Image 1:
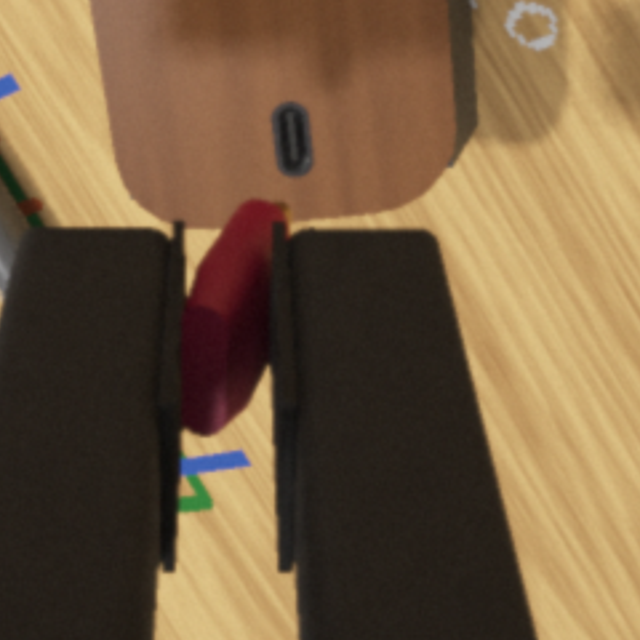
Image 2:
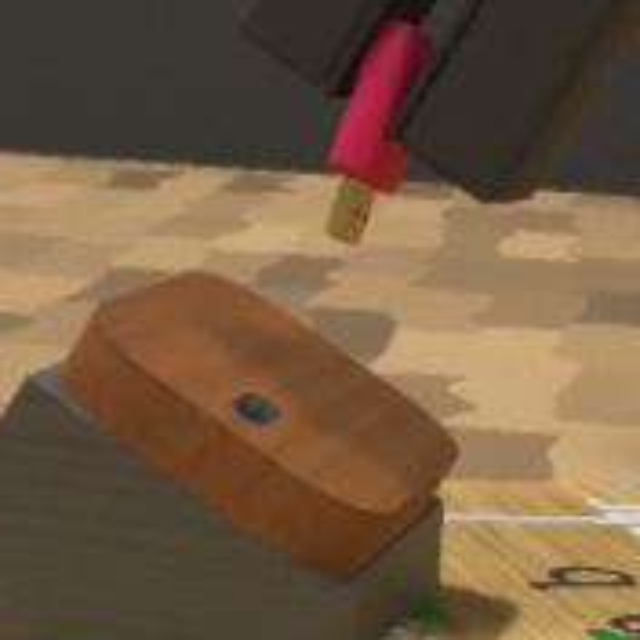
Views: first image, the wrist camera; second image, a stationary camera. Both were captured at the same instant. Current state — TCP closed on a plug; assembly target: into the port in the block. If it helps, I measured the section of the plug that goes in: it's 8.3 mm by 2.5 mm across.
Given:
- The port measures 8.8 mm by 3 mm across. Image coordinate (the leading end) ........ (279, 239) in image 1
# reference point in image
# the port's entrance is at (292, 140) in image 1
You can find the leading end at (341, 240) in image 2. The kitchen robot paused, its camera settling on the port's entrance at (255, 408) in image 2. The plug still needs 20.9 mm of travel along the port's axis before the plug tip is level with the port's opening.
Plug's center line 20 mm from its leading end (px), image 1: (219, 340)
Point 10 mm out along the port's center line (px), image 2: (301, 334)
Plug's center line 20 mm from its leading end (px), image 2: (398, 72)
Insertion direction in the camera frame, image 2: [-0.51, 0.85, 0.14]
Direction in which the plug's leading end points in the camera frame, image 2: [-0.33, 0.93, -0.16]
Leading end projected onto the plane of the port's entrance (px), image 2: (245, 395)
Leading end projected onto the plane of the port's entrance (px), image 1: (272, 124)
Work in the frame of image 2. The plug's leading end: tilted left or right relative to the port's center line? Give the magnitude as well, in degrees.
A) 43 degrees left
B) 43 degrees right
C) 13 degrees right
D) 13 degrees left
C
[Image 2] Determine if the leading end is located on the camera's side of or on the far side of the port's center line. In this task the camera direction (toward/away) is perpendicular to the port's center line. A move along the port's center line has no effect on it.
Far side
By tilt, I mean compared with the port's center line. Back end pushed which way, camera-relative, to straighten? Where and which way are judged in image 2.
Toward the camera.
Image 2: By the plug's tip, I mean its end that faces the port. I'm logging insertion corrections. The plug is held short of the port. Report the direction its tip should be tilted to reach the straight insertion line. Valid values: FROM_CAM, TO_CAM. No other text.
FROM_CAM
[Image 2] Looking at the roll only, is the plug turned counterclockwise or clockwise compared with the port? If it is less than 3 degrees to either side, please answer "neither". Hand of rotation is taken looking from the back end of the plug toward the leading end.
Clockwise
